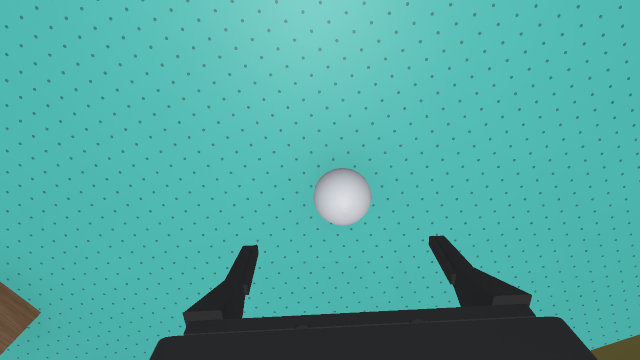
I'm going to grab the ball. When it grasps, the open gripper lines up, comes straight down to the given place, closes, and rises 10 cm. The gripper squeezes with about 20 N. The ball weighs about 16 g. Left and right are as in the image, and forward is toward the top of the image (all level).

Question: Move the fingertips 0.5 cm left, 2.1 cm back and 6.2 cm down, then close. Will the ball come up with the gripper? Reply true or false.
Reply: false

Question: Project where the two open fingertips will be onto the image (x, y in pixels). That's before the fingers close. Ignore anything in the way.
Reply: [265, 220] and [387, 214]

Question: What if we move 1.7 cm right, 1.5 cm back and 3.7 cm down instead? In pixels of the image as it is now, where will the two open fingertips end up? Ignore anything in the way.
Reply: [297, 232] and [434, 225]

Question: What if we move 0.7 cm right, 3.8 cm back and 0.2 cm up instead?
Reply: [276, 312] and [434, 304]

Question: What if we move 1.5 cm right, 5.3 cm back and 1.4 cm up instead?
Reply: [291, 353] and [453, 345]

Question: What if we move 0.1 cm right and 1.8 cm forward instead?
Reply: [258, 215] and [436, 206]

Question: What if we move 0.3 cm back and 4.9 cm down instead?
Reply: [270, 205] and [402, 198]

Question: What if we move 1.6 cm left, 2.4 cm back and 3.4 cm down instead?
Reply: [241, 249] and [378, 242]

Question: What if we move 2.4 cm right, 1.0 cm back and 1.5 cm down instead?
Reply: [309, 246] and [462, 239]
